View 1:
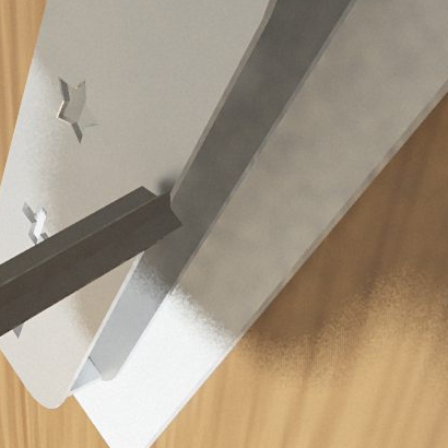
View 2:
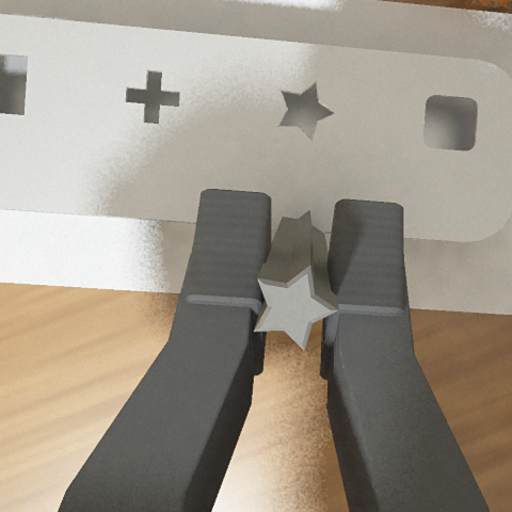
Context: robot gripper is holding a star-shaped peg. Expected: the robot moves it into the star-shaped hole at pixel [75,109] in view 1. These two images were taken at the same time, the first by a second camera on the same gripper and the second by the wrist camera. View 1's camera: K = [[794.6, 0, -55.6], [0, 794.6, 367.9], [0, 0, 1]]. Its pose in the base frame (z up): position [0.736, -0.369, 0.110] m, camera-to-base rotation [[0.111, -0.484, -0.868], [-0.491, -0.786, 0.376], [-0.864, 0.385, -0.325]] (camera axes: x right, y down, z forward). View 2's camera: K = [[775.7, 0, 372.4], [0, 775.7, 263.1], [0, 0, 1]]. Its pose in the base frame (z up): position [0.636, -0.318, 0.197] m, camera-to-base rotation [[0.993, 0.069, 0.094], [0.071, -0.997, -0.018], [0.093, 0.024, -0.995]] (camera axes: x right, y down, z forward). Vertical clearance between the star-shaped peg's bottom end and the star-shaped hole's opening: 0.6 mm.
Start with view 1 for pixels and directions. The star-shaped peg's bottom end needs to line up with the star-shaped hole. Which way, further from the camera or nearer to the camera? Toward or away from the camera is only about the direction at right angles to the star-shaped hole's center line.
further
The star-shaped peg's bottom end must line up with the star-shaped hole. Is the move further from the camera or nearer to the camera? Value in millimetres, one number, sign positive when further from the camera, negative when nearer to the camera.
16
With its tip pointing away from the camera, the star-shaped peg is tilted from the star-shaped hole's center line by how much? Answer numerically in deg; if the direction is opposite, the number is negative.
4
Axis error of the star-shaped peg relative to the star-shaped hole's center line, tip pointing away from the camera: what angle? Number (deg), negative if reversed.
4
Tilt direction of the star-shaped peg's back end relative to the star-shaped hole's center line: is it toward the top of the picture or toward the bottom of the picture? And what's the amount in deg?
6 degrees down
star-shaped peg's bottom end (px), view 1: (161, 210)
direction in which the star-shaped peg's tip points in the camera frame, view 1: [0.80, -0.48, 0.36]
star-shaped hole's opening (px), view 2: (304, 110)
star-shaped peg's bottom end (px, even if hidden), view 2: (300, 231)
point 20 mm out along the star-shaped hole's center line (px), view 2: (305, 92)
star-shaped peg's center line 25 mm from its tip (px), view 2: (299, 245)
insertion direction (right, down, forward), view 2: [-0.09, -0.02, 1.00]
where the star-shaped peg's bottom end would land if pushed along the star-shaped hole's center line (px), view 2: (300, 231)
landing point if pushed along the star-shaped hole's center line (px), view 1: (163, 209)
